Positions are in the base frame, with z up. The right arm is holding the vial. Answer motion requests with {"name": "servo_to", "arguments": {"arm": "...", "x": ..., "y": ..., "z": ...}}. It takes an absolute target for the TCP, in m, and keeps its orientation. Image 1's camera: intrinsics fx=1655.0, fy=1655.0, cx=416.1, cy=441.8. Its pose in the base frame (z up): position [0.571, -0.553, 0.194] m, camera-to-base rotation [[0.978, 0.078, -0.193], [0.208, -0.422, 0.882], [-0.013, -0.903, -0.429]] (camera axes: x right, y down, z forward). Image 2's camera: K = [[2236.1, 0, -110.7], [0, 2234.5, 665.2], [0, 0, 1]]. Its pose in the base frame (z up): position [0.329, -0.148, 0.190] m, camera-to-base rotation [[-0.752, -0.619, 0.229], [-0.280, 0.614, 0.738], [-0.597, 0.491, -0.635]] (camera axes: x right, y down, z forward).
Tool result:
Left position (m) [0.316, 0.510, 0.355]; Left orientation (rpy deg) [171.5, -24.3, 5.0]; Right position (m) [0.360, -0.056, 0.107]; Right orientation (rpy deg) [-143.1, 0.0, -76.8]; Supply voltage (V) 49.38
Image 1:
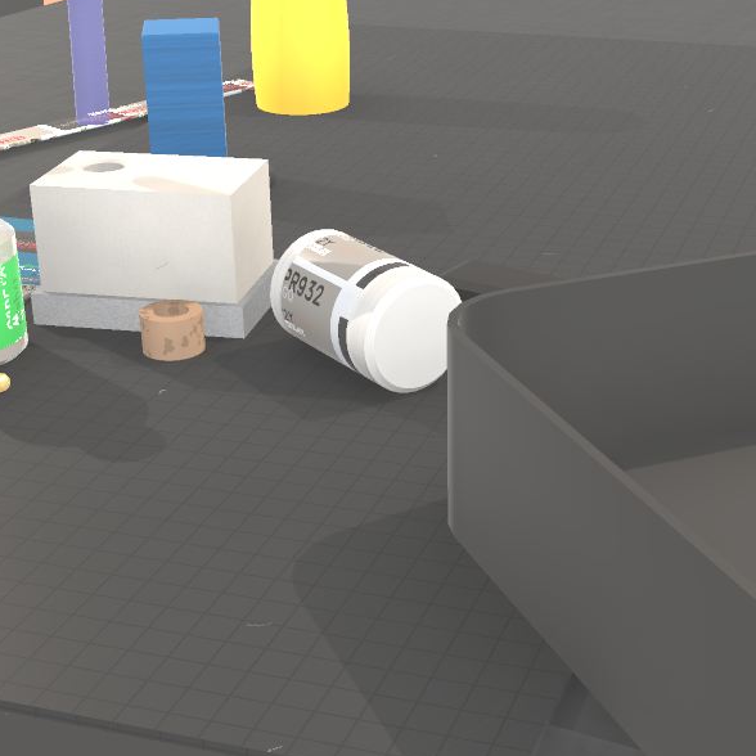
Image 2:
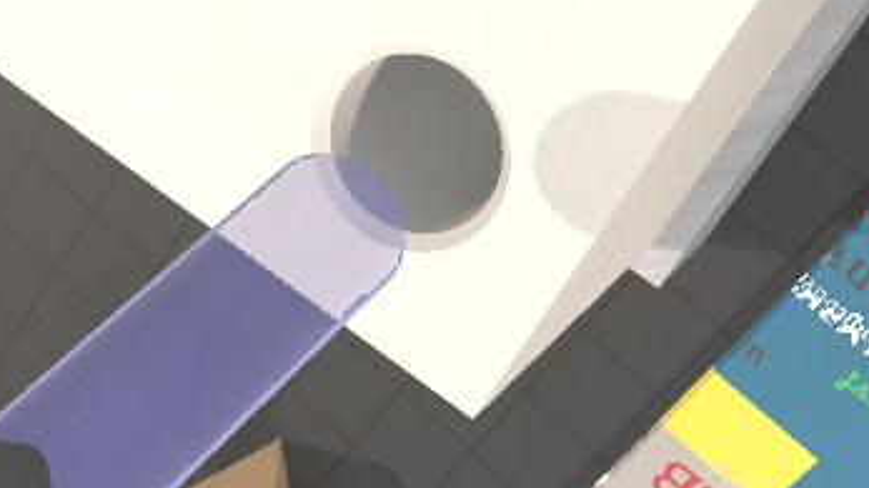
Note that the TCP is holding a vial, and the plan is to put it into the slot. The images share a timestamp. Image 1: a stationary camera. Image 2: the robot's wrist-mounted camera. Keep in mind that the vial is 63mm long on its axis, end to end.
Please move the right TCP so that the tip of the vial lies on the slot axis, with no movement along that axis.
{"name": "servo_to", "arguments": {"arm": "right", "x": 0.362, "y": -0.055, "z": 0.107}}
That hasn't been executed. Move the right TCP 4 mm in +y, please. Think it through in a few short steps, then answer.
Now at [0.360, -0.056, 0.107]
Move by [0.000, 0.004, 0.000]
x: 0.360 + 0.000 = 0.360
y: -0.056 + 0.004 = -0.052
z: 0.107 + 0.000 = 0.107
Answer: {"name": "servo_to", "arguments": {"arm": "right", "x": 0.360, "y": -0.052, "z": 0.107}}
